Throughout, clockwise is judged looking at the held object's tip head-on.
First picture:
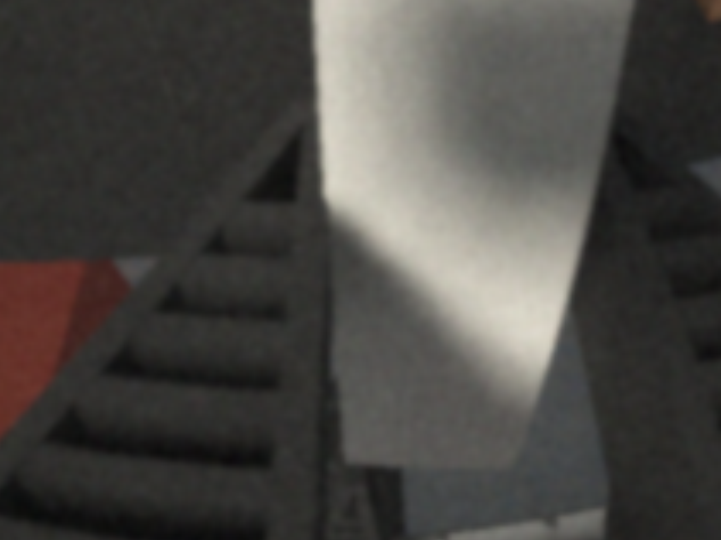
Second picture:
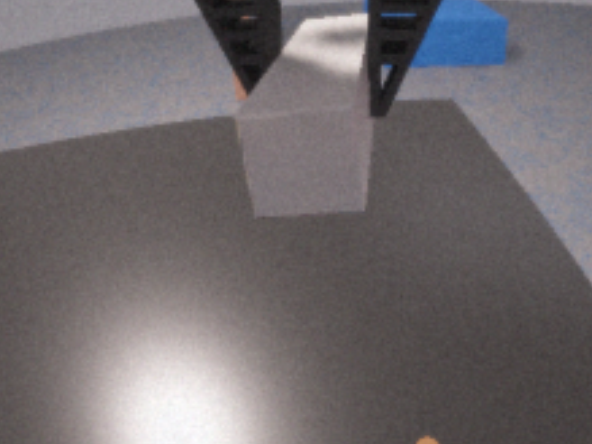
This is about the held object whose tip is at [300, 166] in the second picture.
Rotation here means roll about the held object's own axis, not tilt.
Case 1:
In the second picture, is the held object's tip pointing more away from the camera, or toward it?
toward
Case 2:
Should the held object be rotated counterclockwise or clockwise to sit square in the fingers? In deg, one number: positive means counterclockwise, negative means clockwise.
-6
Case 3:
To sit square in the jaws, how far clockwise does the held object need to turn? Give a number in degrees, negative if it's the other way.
6
